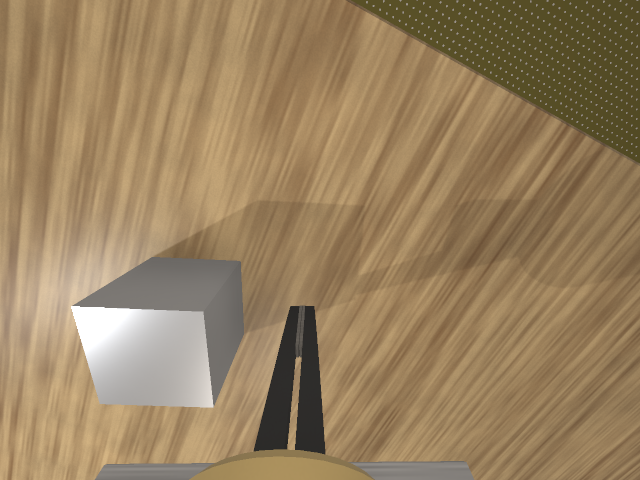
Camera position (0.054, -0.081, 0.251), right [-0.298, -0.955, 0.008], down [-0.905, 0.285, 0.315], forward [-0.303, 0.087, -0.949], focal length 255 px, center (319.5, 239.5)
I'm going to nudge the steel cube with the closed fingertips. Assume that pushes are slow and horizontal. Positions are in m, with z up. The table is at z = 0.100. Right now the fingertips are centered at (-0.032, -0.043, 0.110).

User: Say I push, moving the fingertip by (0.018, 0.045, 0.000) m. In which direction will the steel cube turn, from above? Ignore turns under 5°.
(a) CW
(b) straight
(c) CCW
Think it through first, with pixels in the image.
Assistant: The push goes from (302, 310) to (226, 305).
In the image, it goes mostly left.
The center of mass is at (179, 323). Projected to the push's height, it's at (193, 305).
The push's line passes through the center of mass.
Pushing left, through the center of mass, slides it with almost no turn.
Answer: b
